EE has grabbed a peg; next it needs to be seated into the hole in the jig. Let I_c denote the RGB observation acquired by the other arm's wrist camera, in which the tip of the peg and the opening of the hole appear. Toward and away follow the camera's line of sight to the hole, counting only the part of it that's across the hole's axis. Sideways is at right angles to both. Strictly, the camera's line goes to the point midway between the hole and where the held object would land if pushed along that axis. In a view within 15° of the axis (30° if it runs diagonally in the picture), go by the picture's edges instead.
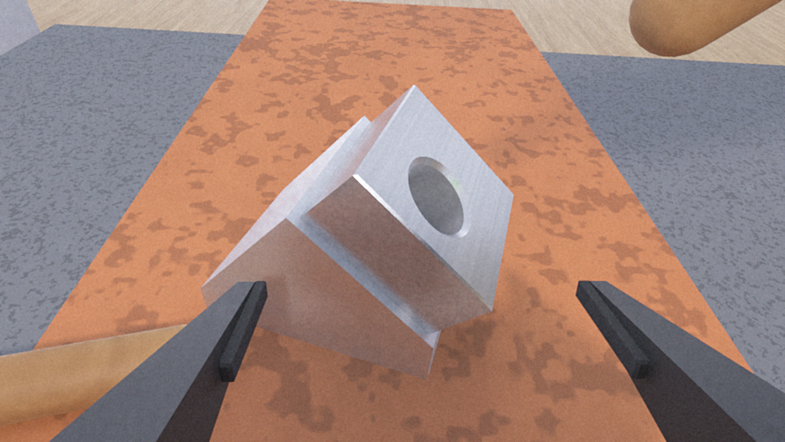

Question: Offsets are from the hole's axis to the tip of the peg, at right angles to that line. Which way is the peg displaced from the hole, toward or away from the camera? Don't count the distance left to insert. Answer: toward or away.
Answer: away
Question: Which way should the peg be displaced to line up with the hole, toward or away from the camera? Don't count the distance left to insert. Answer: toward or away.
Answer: toward
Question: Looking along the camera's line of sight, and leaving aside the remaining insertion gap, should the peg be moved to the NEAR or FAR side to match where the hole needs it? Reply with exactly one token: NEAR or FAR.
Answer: NEAR
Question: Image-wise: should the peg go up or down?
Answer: Down
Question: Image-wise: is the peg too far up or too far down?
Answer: Too far up
